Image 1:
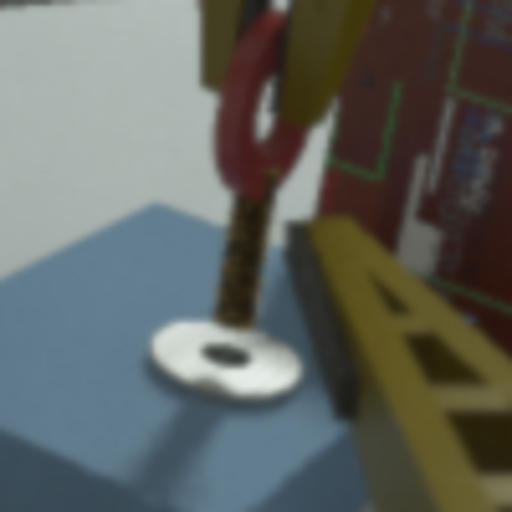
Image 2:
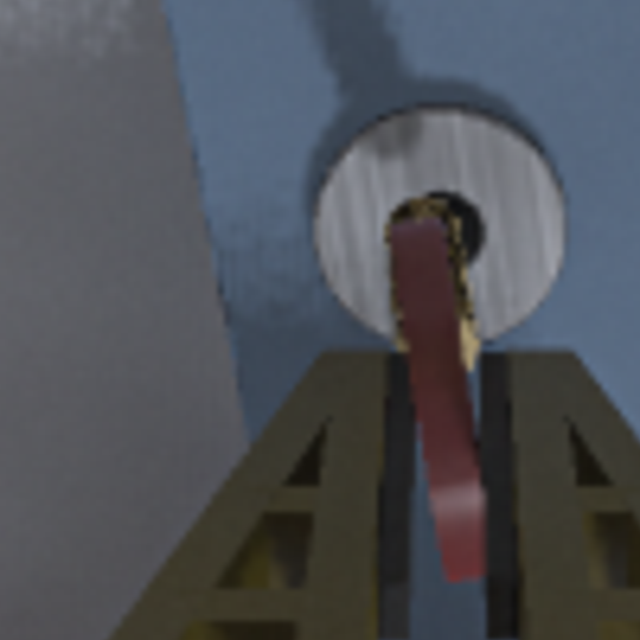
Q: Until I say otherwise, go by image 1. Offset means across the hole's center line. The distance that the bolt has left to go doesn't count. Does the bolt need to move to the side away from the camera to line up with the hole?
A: Yes
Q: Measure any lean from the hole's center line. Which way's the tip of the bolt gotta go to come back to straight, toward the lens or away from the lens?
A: Away
